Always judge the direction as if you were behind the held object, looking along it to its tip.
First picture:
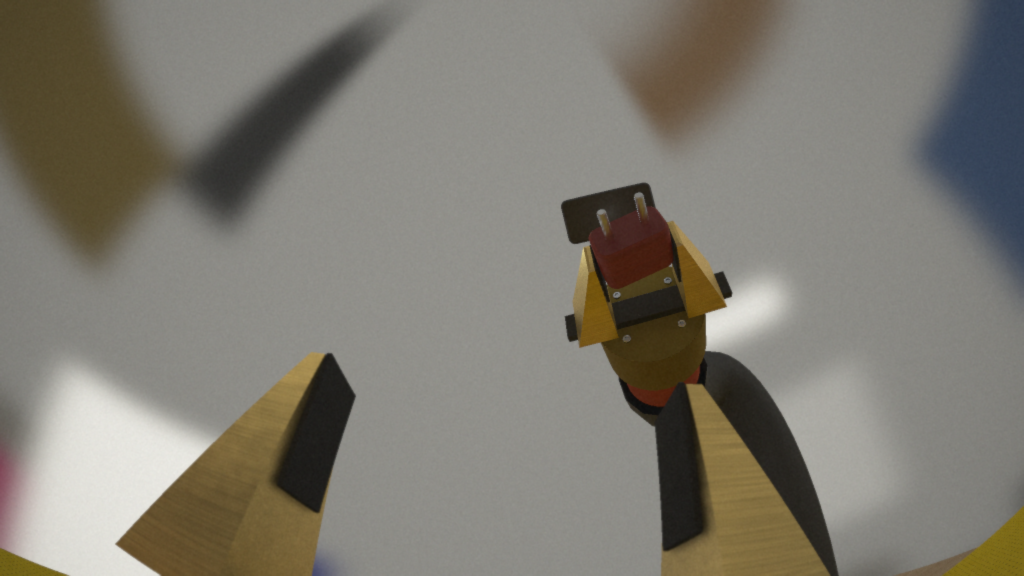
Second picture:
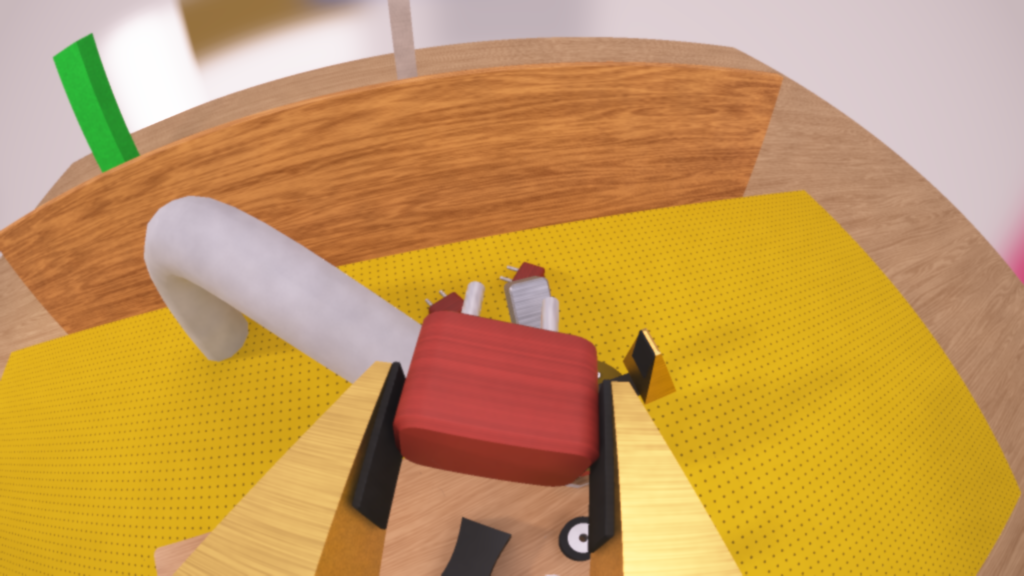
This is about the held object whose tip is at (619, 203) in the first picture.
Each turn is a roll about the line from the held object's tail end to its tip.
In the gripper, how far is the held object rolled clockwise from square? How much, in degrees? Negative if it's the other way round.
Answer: 11
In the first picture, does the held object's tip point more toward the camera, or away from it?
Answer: toward
